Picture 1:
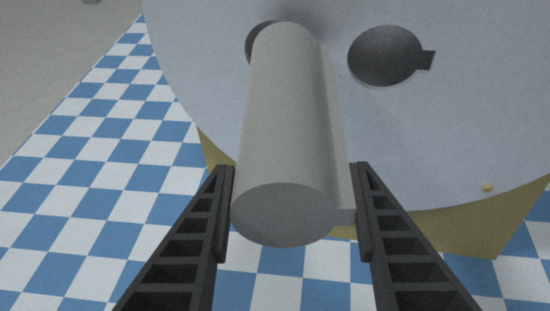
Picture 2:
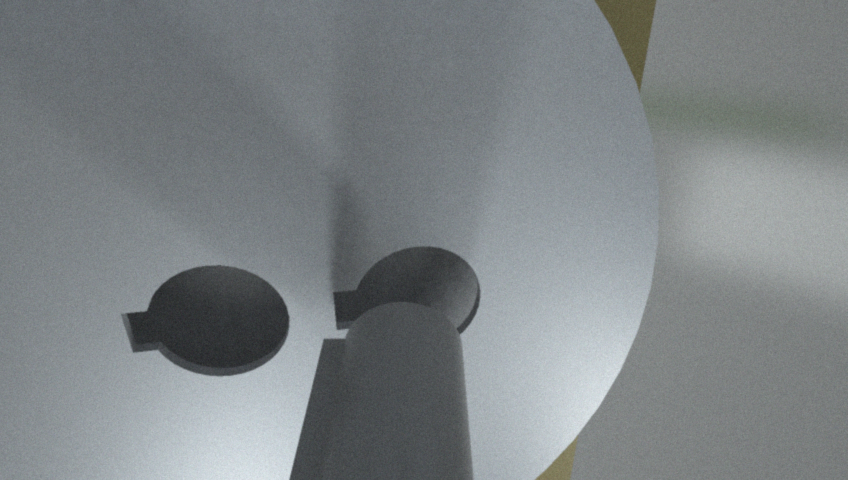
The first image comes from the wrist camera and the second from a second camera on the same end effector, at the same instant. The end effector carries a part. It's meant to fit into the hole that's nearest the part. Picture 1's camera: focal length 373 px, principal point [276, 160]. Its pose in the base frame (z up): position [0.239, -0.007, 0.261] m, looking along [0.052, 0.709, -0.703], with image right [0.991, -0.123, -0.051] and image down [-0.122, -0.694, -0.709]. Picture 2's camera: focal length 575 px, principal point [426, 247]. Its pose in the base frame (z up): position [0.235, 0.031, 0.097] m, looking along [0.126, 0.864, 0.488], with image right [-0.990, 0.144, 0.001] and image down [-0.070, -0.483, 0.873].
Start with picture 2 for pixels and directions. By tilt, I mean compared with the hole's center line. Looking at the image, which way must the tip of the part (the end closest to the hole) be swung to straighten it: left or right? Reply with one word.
left

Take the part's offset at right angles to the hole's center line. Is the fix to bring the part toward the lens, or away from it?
Toward the lens, 4.9 mm.

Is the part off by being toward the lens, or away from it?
Away from the lens, 4.9 mm.
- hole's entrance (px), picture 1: [278, 53]
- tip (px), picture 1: [284, 53]
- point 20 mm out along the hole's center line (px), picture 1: [268, 77]
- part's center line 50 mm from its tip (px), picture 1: [284, 129]
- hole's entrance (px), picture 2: [418, 302]
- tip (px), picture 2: [403, 350]
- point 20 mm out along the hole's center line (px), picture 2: [434, 355]
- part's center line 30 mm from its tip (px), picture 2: [397, 455]
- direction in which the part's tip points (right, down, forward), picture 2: [0.00, -0.49, 0.87]
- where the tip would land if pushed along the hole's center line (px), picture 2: [397, 324]
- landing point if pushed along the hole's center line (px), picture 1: [289, 42]

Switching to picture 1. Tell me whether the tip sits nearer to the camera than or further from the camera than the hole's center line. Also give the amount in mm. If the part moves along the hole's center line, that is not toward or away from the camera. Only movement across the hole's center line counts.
nearer, 7.5 mm
